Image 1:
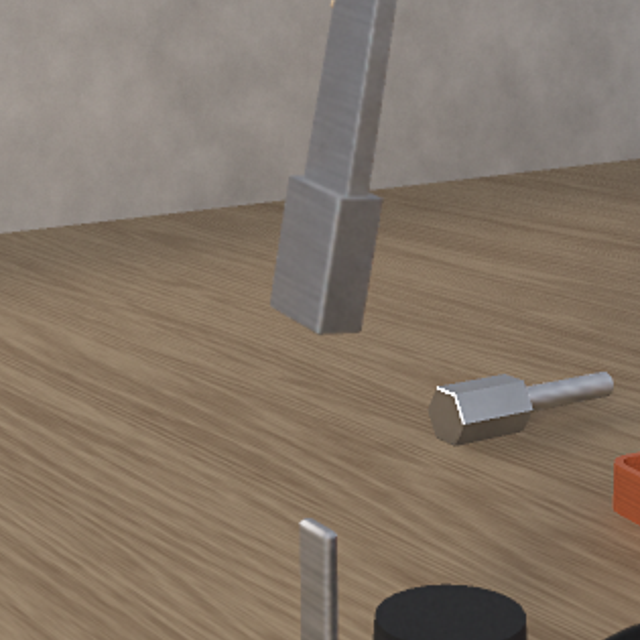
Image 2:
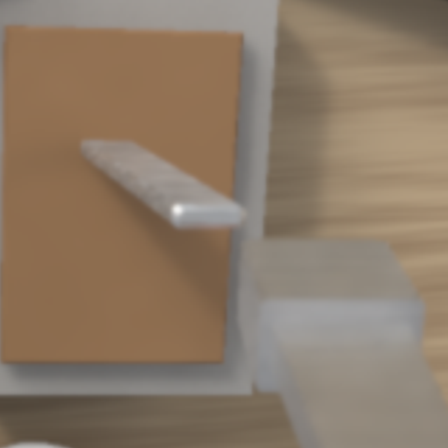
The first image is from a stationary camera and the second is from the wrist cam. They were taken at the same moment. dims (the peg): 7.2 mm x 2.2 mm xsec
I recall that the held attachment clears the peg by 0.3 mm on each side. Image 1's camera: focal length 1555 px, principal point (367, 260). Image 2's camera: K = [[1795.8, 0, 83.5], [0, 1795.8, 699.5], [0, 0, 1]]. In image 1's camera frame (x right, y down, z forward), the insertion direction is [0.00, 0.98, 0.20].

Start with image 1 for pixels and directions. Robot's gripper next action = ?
Tilt the held attachment's back end 9° left and 3° farther from the camera, pivoting on its leading end. Move the held attachment 4 mm closer to the camera. Then push it straight on.

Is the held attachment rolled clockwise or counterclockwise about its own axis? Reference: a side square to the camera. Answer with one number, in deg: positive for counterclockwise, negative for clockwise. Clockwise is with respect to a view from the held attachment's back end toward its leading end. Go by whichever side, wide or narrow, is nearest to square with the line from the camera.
36
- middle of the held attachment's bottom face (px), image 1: (314, 319)
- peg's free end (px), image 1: (318, 525)
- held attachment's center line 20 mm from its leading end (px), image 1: (338, 170)
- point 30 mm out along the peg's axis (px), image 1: (316, 302)
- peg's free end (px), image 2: (210, 217)
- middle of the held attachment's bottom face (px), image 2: (311, 281)
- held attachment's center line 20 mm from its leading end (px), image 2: (343, 355)
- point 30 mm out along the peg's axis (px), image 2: (284, 267)
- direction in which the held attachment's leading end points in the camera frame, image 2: [0.00, -0.48, 0.88]
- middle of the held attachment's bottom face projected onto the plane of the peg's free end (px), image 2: (241, 235)
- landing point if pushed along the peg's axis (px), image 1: (316, 515)

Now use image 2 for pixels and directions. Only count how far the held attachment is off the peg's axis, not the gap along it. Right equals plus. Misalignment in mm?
3 mm

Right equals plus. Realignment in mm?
-3 mm
